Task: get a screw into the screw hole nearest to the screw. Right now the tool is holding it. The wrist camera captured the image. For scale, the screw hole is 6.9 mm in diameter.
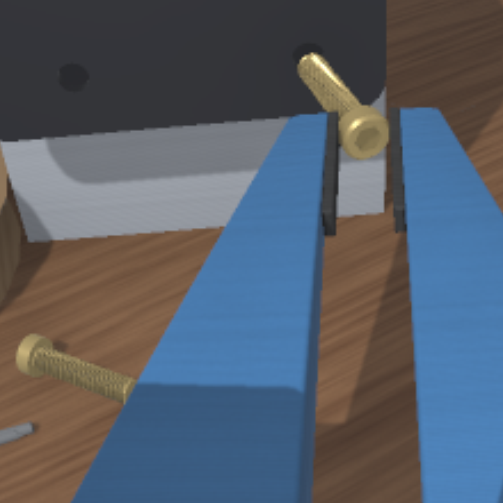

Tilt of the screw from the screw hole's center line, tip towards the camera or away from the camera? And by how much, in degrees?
3° towards
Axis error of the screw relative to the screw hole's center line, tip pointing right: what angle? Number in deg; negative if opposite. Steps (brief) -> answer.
Tip at [311, 66]
20 mm back along its center line: [349, 114]
If it were straight, that would be at [319, 118]
The difference has a component of 30.4 px right
At about 5.45 px/mm, that's 30.4 / 5.45 = 5.6 mm
Its back end leans asin(5.6 / 20) = 16° that way, so its tip points left
So: -16
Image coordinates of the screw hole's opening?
[308, 57]
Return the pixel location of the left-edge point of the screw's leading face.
[297, 70]
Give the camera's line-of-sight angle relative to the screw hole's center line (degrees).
28
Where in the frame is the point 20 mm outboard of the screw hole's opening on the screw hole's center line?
[316, 107]
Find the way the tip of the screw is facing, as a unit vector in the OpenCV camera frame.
[-0.42, -0.54, 0.73]
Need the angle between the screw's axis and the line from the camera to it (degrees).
35
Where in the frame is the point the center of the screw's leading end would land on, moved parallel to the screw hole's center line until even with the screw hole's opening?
[309, 55]
